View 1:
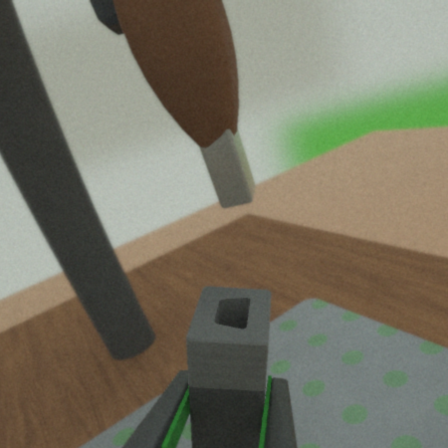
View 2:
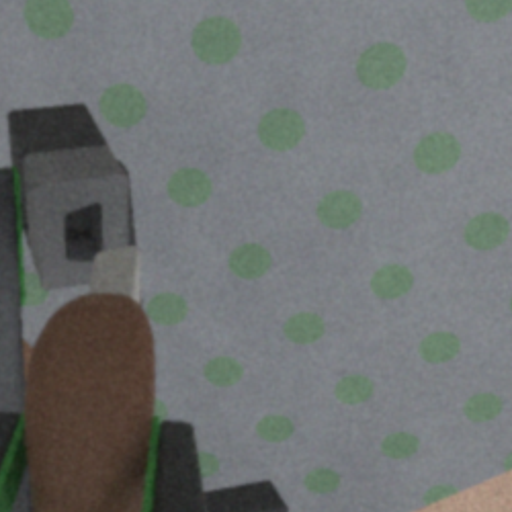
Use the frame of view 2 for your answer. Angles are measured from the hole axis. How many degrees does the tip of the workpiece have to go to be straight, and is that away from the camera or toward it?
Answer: 8°, toward the camera

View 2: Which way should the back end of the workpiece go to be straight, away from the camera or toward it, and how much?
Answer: Away from the camera, 8 degrees.

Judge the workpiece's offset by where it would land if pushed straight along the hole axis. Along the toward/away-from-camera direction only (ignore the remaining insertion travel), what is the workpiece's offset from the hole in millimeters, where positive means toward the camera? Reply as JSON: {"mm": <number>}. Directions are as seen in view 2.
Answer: {"mm": 6.8}

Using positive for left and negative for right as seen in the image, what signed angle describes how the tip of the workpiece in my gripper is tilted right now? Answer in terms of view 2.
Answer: -19°

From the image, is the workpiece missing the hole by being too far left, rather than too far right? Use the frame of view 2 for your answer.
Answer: No

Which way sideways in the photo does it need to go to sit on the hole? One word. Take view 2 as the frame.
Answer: left
